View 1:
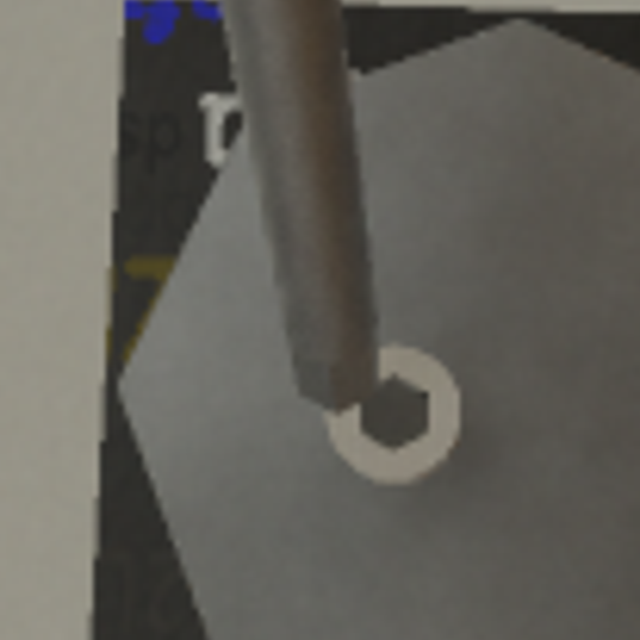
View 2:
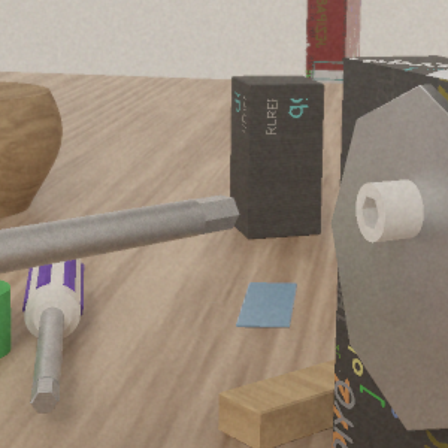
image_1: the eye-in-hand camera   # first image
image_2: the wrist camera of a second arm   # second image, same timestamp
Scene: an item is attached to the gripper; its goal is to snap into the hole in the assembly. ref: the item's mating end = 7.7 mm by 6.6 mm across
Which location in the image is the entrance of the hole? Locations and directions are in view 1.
(394, 412)
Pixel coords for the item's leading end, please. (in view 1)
(339, 377)
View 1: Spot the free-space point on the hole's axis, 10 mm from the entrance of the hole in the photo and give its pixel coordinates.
(390, 404)
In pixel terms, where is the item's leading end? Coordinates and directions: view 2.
(228, 211)
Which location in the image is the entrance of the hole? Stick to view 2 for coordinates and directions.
(370, 212)
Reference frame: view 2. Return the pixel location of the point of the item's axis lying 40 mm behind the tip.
(69, 239)
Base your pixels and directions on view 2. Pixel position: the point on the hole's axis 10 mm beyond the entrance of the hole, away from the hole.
(331, 216)
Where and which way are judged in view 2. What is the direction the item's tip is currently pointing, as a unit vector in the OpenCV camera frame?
[0.59, -0.06, 0.81]
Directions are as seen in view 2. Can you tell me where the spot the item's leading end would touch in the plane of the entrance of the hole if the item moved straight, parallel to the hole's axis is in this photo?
(370, 197)
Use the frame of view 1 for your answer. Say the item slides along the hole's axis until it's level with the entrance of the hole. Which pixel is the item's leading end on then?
(359, 411)
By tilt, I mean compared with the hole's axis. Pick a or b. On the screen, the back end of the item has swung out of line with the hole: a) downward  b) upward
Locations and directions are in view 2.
a
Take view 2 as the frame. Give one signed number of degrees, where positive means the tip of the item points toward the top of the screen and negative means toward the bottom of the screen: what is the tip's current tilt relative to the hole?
4
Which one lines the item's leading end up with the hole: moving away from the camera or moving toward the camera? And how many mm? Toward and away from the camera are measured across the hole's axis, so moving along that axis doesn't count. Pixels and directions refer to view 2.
Away, 0.9 mm
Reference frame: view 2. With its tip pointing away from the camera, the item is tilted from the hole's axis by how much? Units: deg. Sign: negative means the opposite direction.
21
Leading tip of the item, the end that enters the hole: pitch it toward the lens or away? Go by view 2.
Toward the lens
